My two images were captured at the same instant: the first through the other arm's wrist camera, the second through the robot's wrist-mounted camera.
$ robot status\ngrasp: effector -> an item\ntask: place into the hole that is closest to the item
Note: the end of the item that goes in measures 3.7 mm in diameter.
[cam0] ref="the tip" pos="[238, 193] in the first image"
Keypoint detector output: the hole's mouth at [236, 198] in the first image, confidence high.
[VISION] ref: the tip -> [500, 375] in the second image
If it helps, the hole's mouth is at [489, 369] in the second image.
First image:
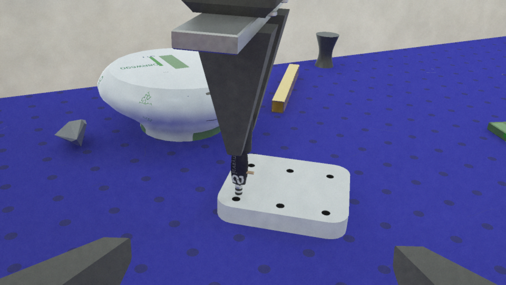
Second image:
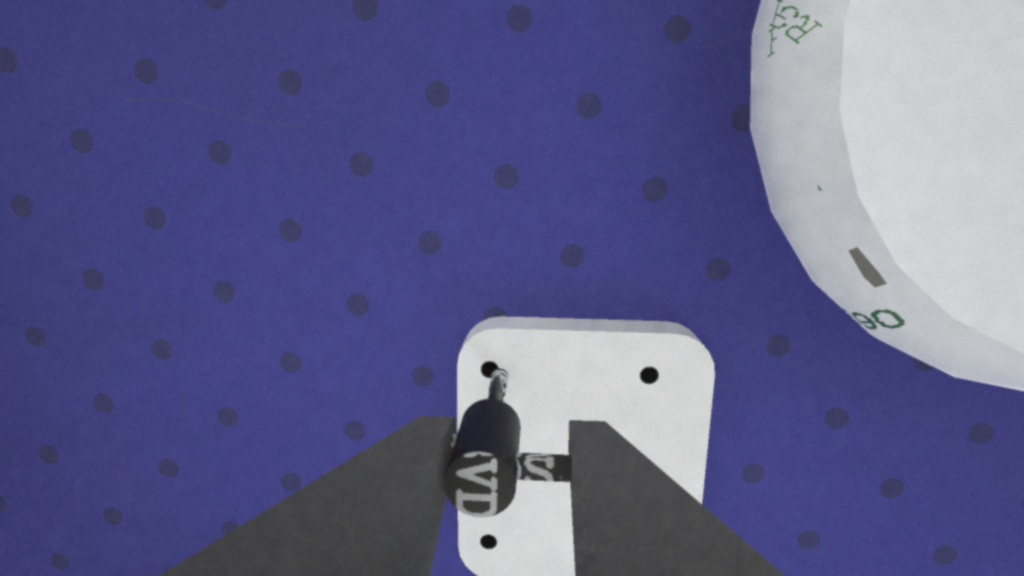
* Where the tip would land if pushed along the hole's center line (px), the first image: [238, 196]
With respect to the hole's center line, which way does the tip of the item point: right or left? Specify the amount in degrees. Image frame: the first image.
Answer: 0°
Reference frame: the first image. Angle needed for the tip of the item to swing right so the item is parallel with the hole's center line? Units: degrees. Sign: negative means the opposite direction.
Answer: 0
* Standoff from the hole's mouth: 1.8 mm
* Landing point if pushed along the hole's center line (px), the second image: [500, 372]
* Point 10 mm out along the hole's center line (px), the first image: [236, 181]
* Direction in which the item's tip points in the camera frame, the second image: [0.07, -0.23, 0.97]
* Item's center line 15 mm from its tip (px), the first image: [239, 167]
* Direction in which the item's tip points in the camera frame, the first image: [-0.04, 0.89, 0.45]
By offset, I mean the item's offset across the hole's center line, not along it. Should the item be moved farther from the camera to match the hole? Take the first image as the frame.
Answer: No
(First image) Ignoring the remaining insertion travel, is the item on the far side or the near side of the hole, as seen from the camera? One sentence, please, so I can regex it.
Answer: It is on the far side.
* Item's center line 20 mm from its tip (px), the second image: [492, 415]
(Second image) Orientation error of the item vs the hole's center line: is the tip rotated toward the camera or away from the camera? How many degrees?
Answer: 0°
